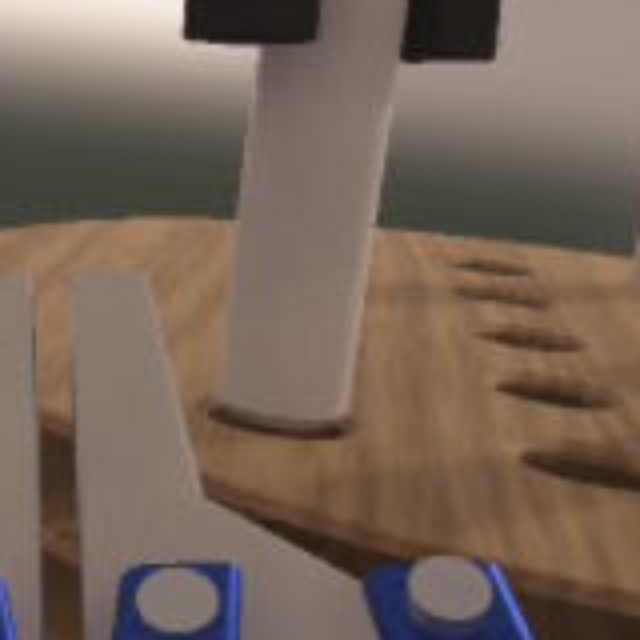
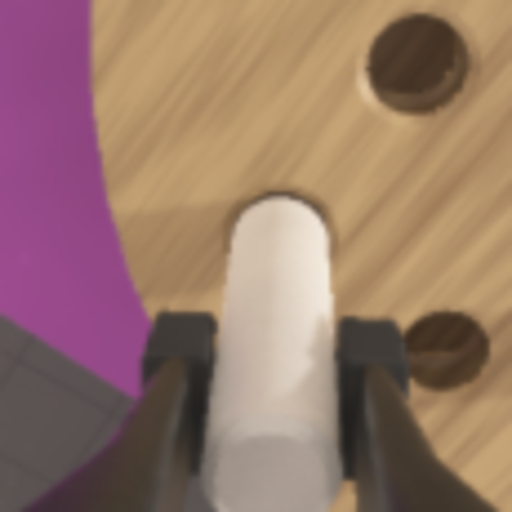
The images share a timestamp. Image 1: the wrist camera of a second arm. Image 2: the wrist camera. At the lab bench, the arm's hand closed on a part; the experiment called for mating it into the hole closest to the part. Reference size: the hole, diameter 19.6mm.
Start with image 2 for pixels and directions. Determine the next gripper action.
It's lined up and straight, so push it straight in.
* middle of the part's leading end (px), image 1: [278, 413]
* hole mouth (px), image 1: [277, 414]
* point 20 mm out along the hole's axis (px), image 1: [297, 277]
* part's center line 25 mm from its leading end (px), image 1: [302, 241]
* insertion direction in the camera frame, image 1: [-0.11, 0.98, 0.18]
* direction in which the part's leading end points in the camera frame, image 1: [-0.11, 0.98, 0.18]
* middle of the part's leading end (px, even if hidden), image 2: [279, 239]
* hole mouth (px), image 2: [279, 238]
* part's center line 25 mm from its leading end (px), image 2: [278, 289]
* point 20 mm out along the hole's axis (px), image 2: [278, 278]
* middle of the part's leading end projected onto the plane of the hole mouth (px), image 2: [279, 239]
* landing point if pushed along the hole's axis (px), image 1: [277, 414]
